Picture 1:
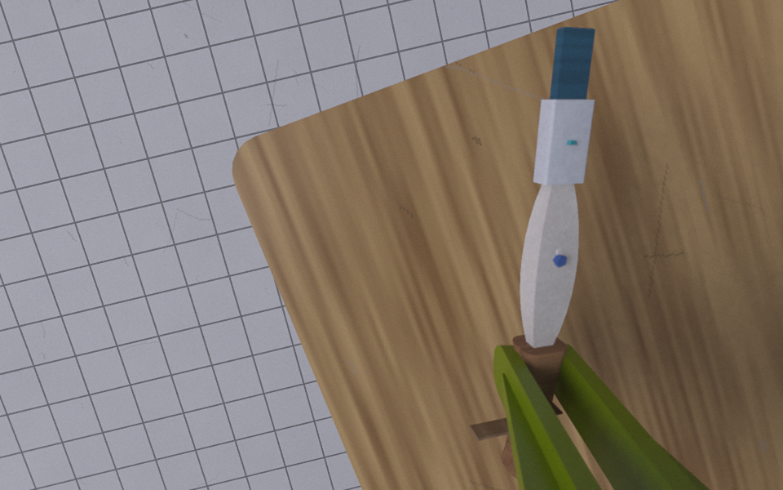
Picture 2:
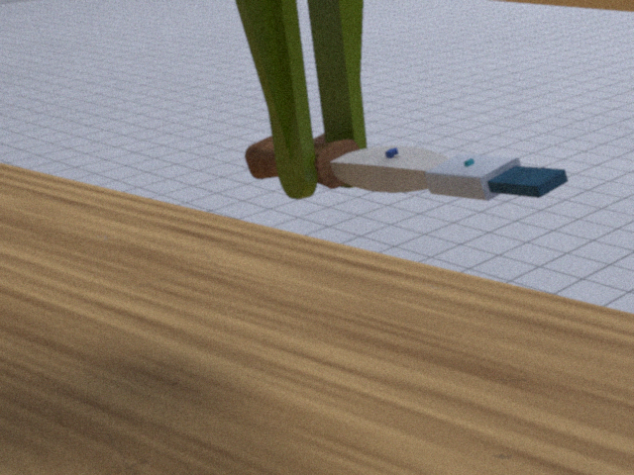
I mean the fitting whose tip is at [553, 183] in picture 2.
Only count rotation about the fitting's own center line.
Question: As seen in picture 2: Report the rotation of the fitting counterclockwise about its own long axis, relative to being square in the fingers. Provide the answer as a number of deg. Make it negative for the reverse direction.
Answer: 13

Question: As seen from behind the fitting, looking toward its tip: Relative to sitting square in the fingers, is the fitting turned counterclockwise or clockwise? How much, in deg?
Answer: clockwise, 13°

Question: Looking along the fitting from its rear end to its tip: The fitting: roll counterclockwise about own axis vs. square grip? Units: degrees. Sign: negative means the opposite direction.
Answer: -13

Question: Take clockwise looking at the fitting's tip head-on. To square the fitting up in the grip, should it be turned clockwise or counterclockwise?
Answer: clockwise
